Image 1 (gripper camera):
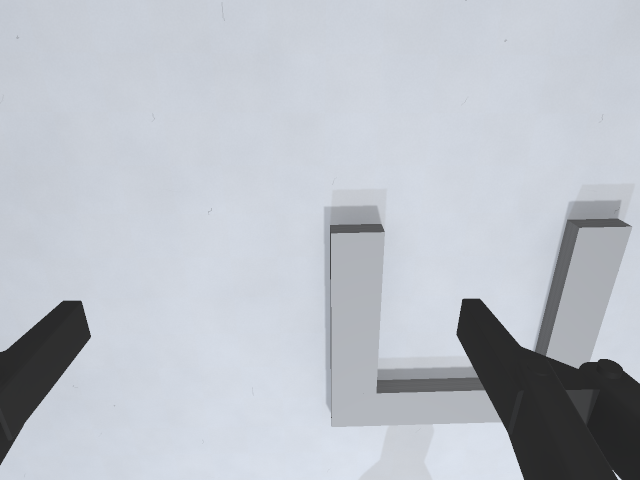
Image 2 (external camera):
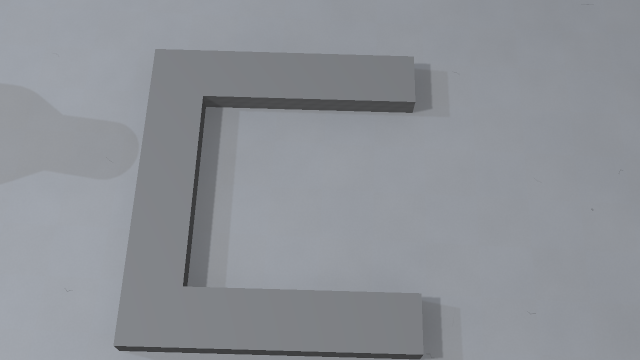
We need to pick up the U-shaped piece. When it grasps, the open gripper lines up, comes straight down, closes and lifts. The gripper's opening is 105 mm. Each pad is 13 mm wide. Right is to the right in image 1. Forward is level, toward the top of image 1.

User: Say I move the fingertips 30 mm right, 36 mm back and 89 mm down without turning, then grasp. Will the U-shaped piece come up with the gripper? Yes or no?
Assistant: No

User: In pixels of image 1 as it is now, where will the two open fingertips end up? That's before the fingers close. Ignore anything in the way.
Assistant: (247, 275) and (452, 275)

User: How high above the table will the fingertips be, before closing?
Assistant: 18 mm

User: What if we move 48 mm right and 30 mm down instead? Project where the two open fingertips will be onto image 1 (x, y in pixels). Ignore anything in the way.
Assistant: (268, 267) and (567, 266)

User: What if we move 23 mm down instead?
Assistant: (120, 279) and (437, 277)
